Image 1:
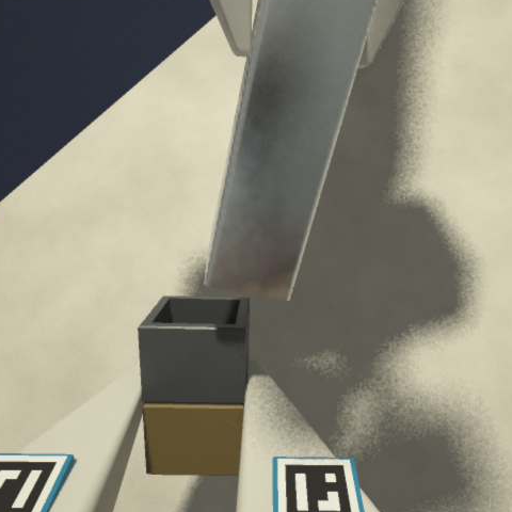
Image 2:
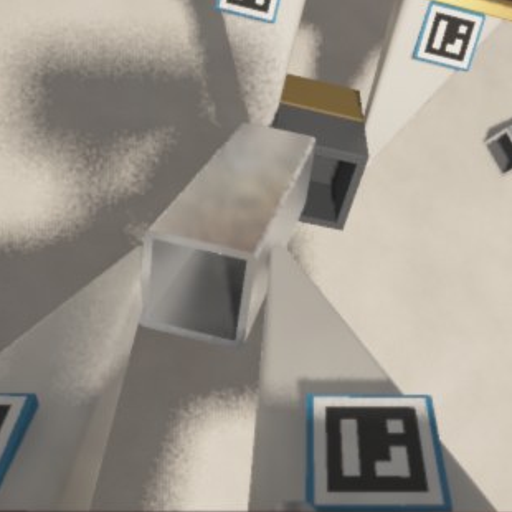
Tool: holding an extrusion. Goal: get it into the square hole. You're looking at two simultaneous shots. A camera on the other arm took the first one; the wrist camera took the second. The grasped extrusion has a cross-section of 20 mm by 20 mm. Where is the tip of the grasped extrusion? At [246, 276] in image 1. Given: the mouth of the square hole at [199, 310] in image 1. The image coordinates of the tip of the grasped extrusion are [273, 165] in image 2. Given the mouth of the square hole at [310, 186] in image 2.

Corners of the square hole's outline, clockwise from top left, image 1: [169, 298], [240, 299], [235, 324], [151, 322]
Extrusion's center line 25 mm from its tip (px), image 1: [270, 175]
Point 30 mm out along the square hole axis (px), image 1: [197, 201]
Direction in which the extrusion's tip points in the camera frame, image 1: [-0.25, 0.89, 0.39]
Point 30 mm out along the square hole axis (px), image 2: [311, 253]
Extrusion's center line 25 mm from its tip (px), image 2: [248, 204]
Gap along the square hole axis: 13.3 mm
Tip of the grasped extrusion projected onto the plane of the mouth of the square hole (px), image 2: [275, 139]
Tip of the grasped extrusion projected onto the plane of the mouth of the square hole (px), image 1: [245, 327]
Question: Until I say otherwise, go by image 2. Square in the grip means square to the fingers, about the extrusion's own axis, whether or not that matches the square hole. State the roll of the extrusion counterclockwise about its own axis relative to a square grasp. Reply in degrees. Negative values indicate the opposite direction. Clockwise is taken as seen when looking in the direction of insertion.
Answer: -9
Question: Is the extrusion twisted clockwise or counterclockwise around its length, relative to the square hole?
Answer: Counterclockwise
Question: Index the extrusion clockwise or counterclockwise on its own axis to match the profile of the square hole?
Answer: Clockwise
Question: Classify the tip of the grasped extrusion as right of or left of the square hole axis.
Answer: Left
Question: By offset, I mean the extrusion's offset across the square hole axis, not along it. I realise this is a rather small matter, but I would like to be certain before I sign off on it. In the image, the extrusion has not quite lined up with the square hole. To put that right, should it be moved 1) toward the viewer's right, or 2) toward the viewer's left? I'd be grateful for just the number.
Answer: 1
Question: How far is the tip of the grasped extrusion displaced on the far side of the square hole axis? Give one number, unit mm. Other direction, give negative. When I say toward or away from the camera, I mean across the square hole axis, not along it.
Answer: -15.1
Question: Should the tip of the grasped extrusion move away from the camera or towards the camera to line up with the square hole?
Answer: Away
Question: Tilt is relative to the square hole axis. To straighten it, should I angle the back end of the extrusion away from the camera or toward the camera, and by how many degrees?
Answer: Away from the camera, 11 degrees
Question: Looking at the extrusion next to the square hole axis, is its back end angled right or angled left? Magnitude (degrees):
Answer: 10 degrees left
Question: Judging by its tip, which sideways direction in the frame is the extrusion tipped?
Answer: Right
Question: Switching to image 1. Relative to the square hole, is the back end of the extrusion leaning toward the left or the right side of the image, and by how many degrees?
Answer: Toward the right side, 11 degrees
